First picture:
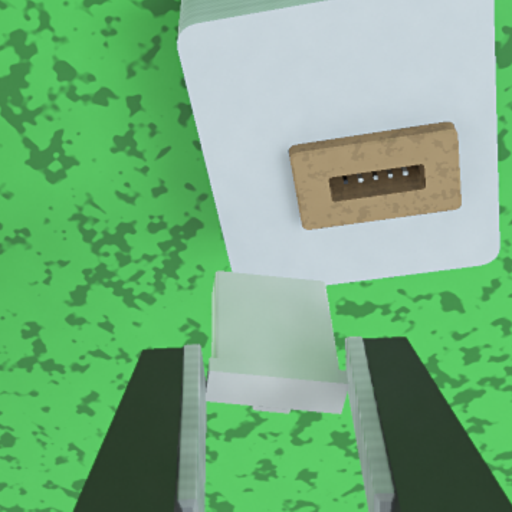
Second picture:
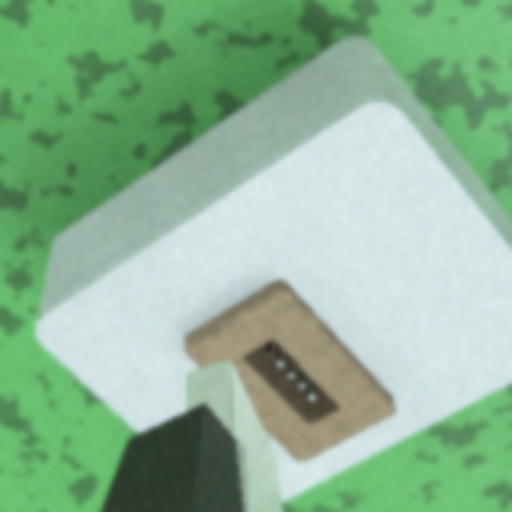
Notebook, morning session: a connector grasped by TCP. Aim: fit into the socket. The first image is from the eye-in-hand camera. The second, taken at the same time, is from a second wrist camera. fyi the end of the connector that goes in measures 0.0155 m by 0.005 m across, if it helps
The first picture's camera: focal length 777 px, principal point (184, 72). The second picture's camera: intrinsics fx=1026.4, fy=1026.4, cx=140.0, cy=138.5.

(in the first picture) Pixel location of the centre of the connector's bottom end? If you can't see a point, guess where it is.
(268, 287)
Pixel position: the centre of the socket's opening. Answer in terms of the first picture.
(377, 183)
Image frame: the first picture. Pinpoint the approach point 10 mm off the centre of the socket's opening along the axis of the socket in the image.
(388, 222)
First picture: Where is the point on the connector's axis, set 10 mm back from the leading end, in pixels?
(272, 343)
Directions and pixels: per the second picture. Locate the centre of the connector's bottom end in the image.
(232, 416)
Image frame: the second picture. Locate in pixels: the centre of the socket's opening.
(292, 383)
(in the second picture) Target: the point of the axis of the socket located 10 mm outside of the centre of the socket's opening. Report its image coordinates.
(299, 438)
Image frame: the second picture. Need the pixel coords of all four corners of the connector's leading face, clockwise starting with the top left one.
(184, 370), (230, 357), (278, 459), (235, 470)
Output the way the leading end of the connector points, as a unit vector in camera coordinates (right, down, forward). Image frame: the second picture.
[0.04, -0.49, 0.87]
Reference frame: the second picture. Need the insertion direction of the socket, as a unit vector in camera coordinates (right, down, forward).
[0.04, -0.49, 0.87]
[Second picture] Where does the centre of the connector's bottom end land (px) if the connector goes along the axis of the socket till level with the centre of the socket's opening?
(224, 280)
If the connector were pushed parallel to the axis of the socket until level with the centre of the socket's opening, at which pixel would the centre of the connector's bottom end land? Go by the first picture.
(260, 184)
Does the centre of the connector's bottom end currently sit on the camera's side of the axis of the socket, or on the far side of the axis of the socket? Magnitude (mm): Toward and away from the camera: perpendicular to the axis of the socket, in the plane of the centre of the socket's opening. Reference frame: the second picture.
18.1 mm to the camera's side
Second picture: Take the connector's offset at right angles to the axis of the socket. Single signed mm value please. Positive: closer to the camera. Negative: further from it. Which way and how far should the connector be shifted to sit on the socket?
-18.1
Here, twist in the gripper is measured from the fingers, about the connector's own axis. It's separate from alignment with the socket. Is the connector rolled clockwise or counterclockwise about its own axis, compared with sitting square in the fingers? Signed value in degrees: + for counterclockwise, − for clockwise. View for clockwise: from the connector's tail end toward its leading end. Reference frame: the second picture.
-12
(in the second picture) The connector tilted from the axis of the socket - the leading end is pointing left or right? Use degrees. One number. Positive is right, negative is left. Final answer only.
0
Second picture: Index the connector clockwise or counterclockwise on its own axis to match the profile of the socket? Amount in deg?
17° counterclockwise
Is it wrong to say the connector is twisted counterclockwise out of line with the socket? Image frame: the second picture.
Yes
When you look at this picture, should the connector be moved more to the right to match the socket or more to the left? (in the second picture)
right
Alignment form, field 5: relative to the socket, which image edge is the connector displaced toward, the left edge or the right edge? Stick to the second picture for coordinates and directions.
Left edge
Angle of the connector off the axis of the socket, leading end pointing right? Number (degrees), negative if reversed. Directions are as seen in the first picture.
0
